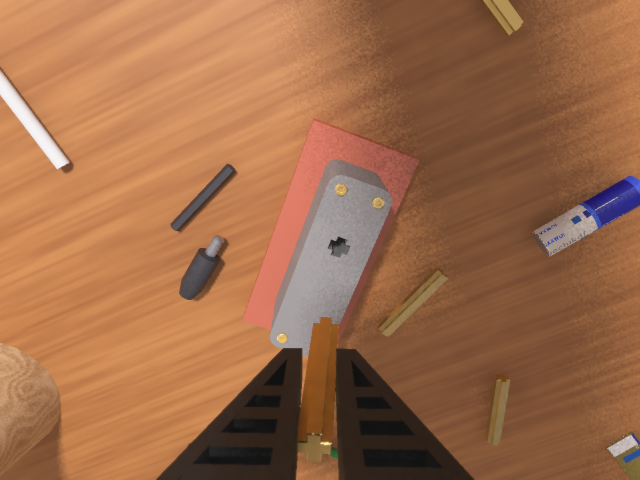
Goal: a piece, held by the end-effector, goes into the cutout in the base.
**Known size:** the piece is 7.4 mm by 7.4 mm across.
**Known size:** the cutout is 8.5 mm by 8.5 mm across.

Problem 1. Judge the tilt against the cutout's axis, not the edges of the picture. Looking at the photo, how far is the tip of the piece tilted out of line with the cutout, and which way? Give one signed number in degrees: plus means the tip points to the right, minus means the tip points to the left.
5°

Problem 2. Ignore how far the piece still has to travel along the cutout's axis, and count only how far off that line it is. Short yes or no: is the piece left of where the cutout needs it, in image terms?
Yes

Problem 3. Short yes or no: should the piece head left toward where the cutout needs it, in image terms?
No

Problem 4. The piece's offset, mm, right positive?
-7.2 mm

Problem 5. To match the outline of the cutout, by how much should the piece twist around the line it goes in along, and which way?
Clockwise, 20°.

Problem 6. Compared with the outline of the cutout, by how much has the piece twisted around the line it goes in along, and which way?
Anticlockwise, 20°.

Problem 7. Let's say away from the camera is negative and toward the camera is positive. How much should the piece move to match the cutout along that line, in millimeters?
+2.1 mm

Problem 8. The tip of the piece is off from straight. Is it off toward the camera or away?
toward

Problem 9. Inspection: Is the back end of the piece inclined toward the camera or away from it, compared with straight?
The back end is inclined 2° away from the camera.

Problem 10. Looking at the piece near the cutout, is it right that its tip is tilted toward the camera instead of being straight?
Yes
